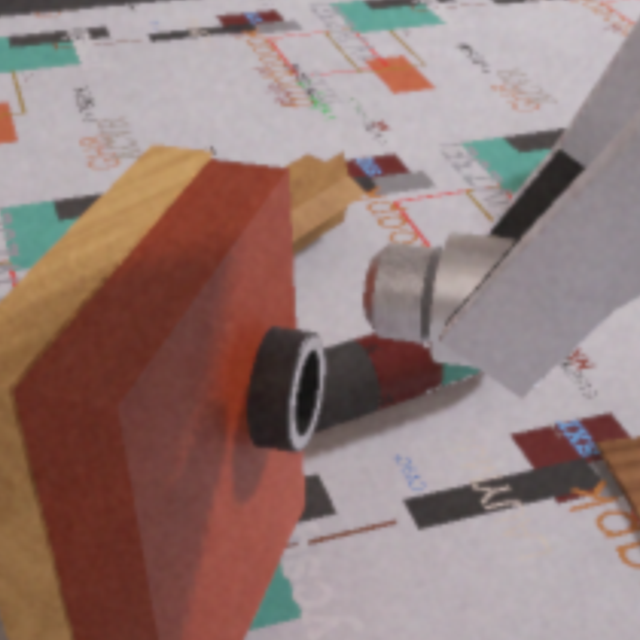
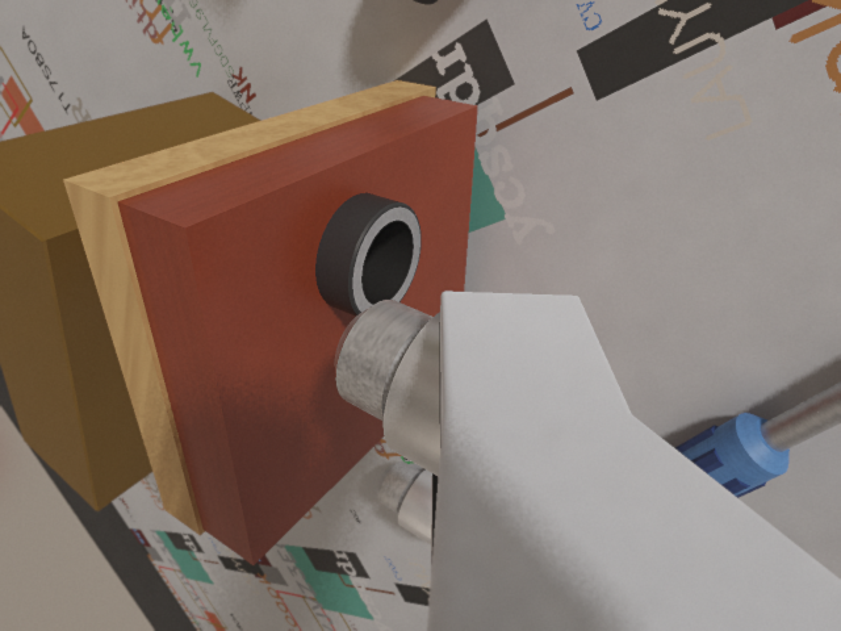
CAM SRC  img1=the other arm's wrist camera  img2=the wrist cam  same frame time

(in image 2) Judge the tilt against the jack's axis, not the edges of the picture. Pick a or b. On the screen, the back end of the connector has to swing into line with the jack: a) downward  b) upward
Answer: b
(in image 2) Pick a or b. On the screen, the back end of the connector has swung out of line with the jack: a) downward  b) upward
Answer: a
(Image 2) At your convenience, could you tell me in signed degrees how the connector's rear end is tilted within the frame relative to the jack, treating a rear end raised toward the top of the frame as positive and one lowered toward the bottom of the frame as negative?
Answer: -2°
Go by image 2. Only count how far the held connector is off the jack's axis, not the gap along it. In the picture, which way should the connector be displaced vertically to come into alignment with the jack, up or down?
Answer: Up
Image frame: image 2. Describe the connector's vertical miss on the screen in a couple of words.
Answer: Too far down
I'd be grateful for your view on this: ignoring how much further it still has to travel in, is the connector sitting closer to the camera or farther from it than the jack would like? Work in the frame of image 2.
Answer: closer
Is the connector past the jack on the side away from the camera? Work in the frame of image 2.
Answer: No
